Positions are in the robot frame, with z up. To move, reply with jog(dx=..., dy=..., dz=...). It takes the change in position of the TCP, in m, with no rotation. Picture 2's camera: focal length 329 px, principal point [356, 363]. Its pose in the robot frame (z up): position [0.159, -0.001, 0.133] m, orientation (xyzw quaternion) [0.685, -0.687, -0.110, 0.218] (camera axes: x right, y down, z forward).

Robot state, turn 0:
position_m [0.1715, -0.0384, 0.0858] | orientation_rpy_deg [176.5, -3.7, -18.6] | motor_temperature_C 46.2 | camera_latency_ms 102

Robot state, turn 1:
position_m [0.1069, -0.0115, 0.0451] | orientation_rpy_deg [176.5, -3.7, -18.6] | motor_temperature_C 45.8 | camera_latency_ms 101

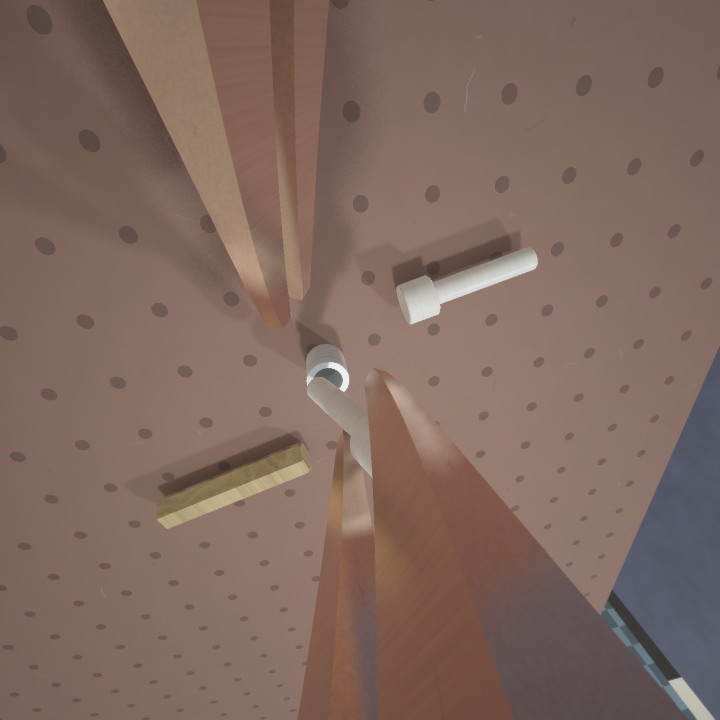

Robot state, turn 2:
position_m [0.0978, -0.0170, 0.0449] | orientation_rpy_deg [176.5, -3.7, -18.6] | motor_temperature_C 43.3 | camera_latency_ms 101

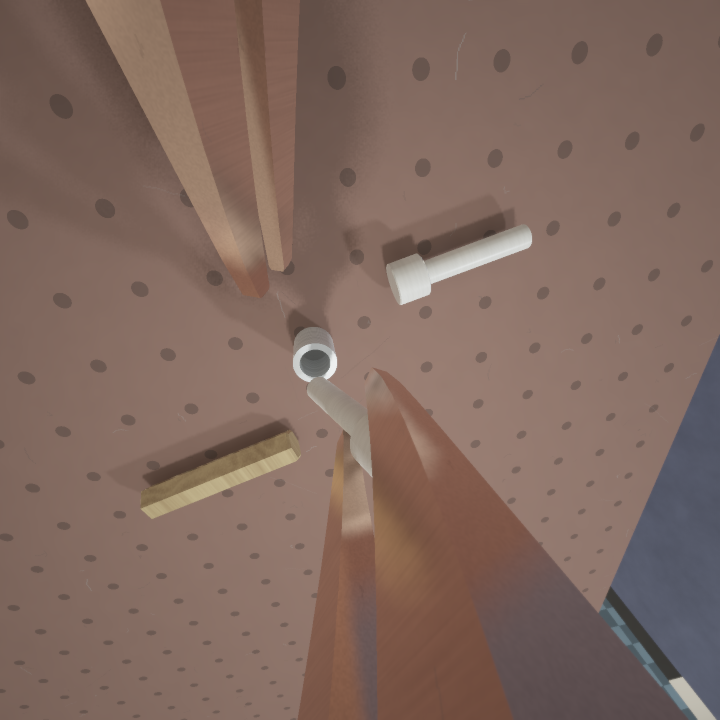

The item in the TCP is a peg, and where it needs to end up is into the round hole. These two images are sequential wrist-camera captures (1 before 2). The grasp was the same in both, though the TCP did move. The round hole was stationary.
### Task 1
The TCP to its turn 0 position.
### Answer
jog(dx=0.0737, dy=-0.0214, dz=0.0409)
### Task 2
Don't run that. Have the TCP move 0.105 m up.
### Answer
jog(dx=0.0000, dy=0.0000, dz=0.1050)
